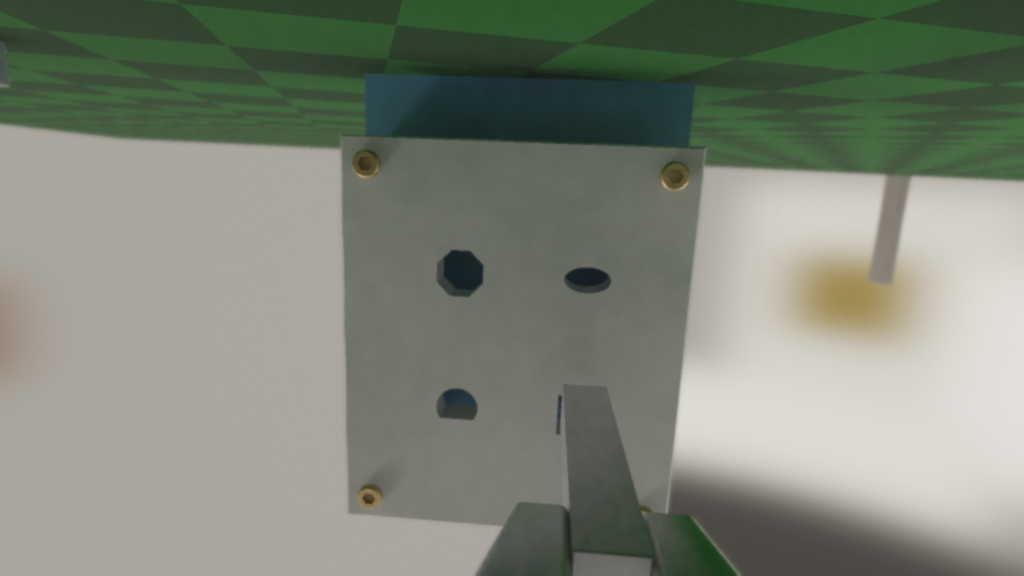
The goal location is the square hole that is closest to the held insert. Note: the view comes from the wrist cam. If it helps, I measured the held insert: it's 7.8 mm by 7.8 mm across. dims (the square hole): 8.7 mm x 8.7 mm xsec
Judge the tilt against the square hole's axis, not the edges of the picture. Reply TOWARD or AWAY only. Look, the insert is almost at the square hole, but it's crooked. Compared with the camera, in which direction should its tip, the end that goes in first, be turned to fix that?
TOWARD
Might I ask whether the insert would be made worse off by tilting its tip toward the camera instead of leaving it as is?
No
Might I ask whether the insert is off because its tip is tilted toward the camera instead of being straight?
No
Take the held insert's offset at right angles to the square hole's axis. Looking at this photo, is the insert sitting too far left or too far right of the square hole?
It's sitting too far right.
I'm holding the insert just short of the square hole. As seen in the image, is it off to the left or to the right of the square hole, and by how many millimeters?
To the right, 1 mm
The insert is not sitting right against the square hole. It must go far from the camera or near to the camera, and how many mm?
Far from the camera, by 8 mm.
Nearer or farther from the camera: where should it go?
farther
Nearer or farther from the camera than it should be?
nearer
